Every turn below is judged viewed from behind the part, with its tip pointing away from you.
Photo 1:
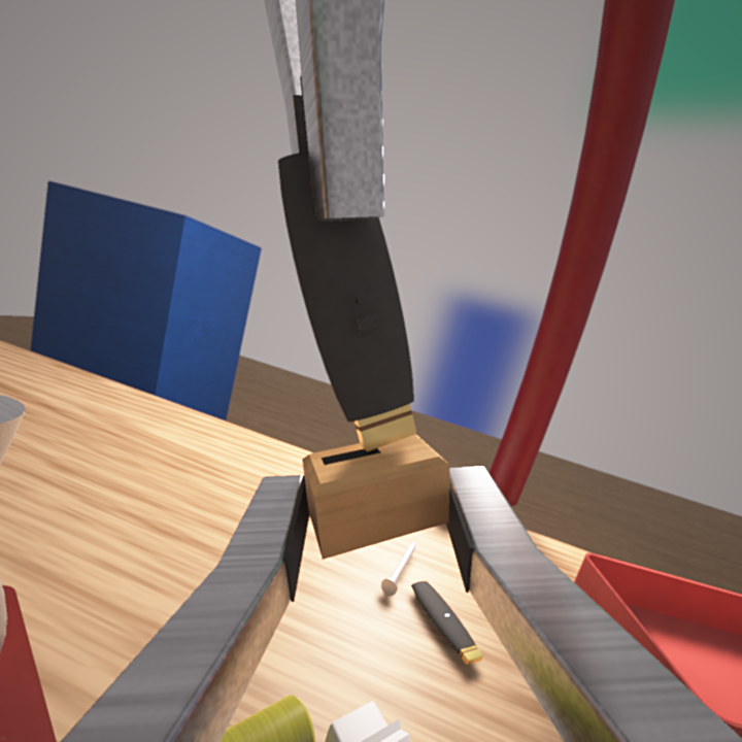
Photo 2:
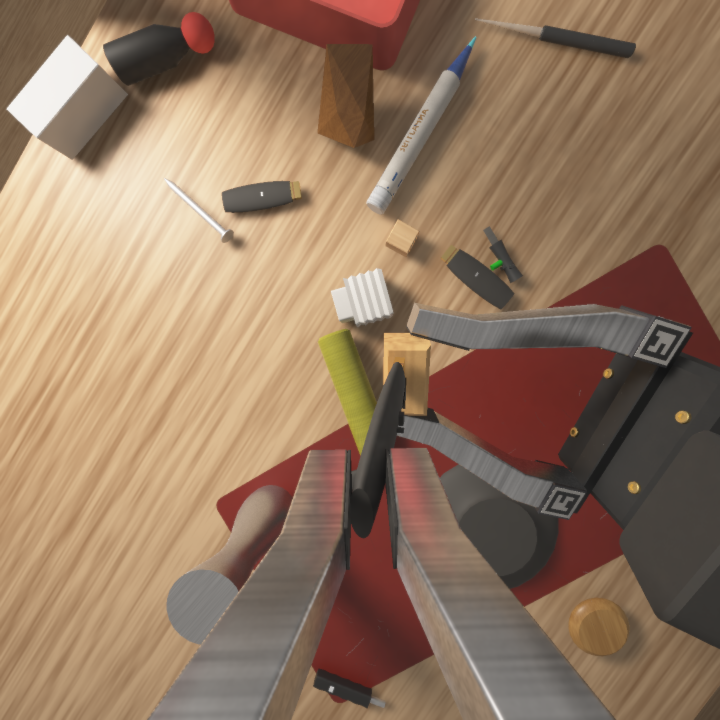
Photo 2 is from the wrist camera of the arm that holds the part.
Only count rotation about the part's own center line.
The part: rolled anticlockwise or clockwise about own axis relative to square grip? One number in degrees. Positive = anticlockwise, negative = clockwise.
1
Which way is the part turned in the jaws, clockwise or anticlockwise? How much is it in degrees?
Anticlockwise, 1°
